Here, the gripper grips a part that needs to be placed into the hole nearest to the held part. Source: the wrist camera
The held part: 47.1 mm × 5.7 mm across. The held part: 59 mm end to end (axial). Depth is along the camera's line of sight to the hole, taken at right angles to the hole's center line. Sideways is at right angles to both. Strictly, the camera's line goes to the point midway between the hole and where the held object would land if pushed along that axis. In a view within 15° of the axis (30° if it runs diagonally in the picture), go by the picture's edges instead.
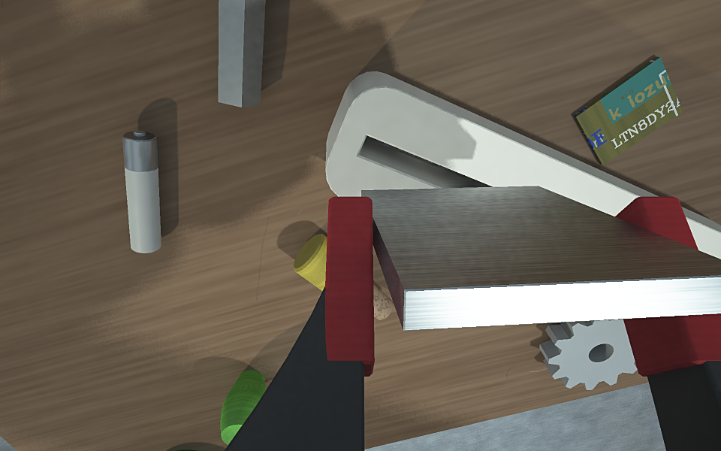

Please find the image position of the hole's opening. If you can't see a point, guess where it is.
(433, 174)
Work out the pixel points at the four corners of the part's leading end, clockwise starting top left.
(361, 190), (537, 185), (535, 206), (361, 211)
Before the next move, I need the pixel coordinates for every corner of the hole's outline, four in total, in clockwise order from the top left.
(367, 135), (504, 191), (493, 208), (358, 155)
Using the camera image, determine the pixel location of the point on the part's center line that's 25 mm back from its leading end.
(485, 225)
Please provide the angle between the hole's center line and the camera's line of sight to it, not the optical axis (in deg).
25
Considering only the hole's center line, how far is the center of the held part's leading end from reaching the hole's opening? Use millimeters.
21.0 mm
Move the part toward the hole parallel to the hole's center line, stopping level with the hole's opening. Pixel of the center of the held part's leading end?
(433, 170)
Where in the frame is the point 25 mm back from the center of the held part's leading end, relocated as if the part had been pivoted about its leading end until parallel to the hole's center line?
(479, 247)
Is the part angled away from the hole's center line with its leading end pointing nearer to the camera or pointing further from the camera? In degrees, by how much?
8° further
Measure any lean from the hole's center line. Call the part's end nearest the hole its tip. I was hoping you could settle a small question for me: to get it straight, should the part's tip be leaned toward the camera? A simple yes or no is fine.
Yes
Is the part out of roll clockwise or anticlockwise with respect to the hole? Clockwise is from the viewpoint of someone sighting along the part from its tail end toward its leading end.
Anticlockwise
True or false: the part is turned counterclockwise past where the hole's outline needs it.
True
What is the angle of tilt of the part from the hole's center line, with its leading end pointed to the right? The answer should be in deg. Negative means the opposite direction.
-7
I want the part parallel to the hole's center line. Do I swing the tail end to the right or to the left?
Left
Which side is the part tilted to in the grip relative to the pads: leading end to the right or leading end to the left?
Left
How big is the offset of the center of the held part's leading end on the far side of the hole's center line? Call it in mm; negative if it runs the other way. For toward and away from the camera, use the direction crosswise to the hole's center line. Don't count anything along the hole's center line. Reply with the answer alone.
-1.1
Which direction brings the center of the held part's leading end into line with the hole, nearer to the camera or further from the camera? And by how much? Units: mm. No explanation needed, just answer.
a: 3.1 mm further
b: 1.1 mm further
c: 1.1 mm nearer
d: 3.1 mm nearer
b
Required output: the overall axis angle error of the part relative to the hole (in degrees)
11
